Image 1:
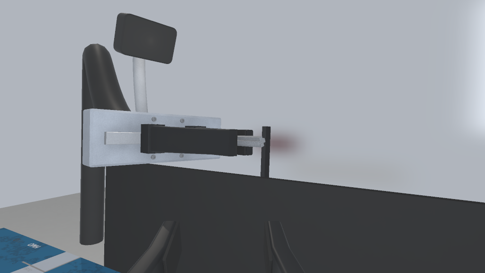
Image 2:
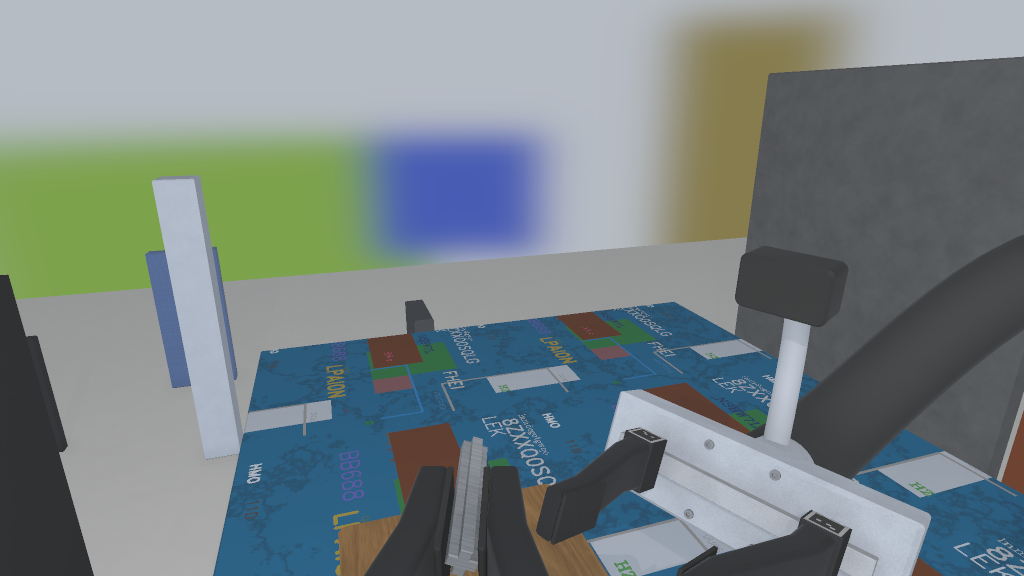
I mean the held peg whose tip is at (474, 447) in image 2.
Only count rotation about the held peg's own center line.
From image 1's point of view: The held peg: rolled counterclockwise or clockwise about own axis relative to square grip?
counterclockwise
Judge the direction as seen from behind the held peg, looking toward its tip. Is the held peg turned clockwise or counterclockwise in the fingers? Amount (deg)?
20.0° clockwise
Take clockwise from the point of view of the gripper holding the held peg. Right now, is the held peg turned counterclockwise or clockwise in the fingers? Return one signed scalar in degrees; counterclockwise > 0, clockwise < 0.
-20.0
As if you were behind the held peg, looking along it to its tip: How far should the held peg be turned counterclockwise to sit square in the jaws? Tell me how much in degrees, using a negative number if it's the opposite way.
20.0
